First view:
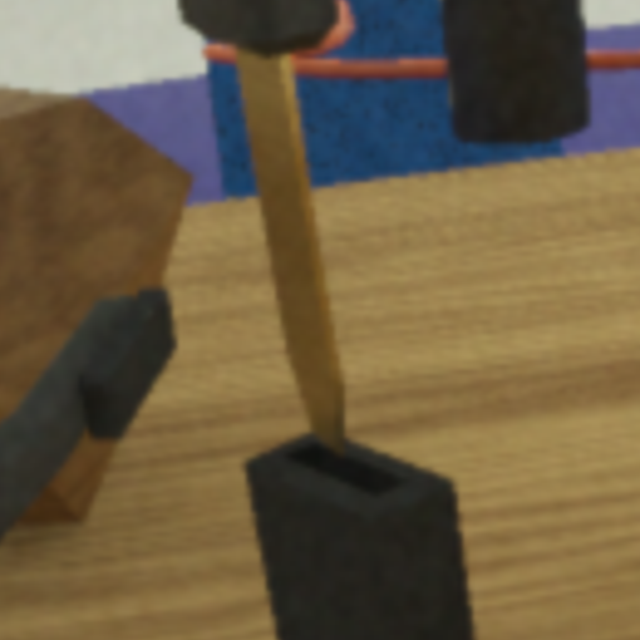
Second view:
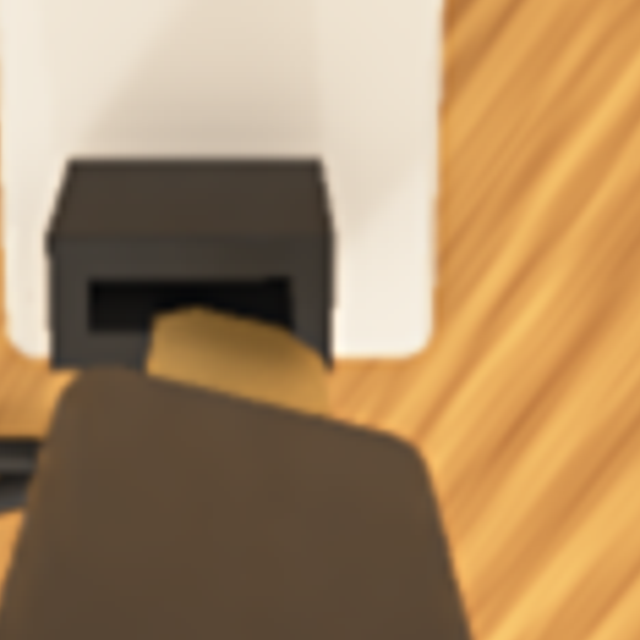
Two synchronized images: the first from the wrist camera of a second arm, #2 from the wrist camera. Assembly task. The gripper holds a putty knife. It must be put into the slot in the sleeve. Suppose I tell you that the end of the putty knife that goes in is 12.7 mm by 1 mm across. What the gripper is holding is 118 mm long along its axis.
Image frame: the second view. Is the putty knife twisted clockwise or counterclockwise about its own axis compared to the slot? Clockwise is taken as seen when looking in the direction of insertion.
Clockwise
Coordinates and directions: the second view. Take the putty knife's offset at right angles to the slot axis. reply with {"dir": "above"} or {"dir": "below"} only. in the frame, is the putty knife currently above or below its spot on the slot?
{"dir": "below"}
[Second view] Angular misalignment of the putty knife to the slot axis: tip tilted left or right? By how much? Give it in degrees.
0°
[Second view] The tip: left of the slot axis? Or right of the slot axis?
Right
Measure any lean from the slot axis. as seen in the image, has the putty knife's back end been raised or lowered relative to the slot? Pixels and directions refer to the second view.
it's been raised.
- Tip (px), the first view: [328, 444]
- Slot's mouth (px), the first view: [344, 468]
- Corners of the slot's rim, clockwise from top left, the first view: [282, 456], [315, 442], [411, 480], [377, 496]
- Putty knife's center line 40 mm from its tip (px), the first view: [264, 70]
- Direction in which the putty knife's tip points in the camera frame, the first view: [0.08, 0.92, 0.40]
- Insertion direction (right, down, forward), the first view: [0.05, 0.93, 0.36]
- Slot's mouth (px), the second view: [191, 305]
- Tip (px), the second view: [238, 322]
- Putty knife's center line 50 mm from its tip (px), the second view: [237, 500]
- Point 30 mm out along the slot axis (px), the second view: [184, 416]
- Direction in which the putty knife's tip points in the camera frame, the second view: [-0.01, -0.39, 0.92]
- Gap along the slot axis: 1.4 mm
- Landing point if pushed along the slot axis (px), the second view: [238, 318]
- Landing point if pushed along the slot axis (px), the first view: [330, 456]
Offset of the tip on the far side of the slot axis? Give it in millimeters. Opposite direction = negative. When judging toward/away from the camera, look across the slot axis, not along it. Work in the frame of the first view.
3.6
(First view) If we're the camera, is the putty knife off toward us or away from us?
away from us
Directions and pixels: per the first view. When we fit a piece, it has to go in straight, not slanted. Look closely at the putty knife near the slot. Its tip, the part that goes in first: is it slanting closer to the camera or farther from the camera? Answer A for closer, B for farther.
B
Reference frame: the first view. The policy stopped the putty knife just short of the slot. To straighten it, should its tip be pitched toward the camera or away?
Its tip should be pitched toward the camera.
